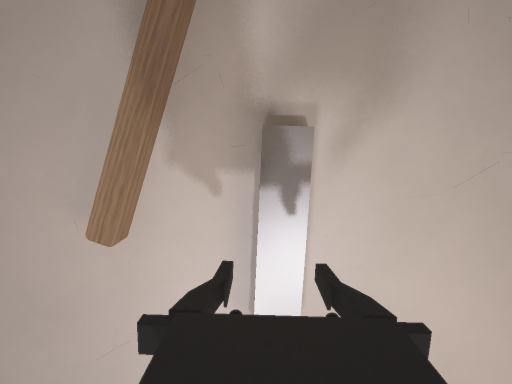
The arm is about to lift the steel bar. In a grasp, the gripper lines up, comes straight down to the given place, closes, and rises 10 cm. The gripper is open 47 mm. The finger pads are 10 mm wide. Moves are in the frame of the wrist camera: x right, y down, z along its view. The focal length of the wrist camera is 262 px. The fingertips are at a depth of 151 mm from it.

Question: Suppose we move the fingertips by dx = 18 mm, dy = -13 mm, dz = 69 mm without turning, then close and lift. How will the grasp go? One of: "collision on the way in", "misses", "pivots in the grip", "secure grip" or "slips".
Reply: collision on the way in

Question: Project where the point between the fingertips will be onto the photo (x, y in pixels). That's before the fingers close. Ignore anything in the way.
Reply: (289, 230)

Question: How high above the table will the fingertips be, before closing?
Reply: 5 mm

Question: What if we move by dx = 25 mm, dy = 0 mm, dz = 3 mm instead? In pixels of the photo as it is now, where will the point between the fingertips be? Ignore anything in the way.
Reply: (315, 269)

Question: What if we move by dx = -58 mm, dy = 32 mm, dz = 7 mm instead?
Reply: (176, 320)
